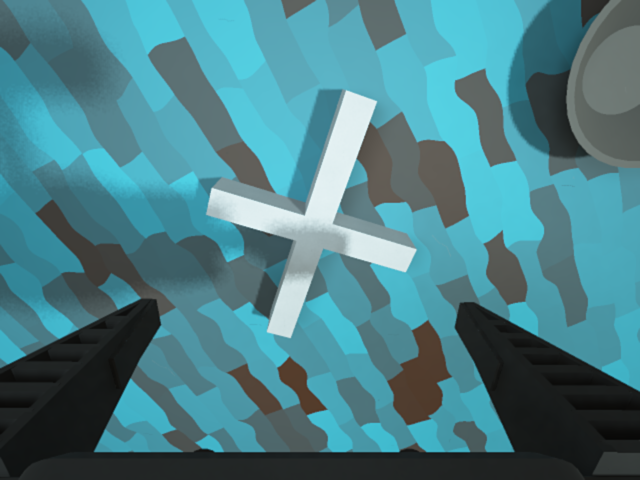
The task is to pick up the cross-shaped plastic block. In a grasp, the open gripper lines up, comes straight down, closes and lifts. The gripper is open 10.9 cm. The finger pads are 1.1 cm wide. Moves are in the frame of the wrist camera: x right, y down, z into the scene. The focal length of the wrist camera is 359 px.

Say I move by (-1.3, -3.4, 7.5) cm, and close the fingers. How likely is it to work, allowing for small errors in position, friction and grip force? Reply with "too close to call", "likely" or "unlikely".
unlikely

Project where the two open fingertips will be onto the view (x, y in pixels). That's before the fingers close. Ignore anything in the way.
(195, 226) and (385, 229)
